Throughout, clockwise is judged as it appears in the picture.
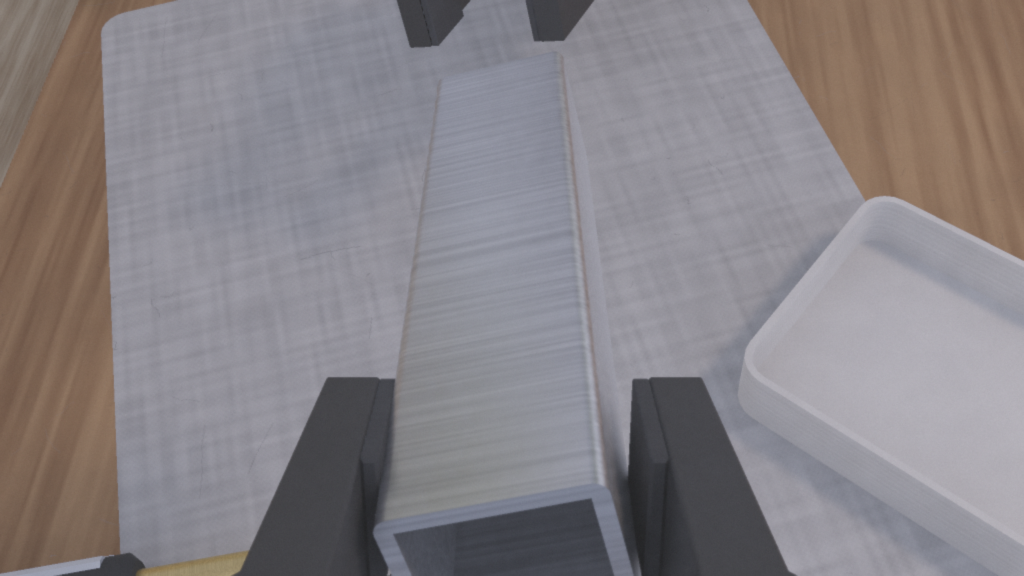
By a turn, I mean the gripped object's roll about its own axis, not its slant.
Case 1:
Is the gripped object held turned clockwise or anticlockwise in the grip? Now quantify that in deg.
Anticlockwise, 14 deg

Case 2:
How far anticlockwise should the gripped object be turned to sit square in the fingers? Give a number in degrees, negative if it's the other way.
-14
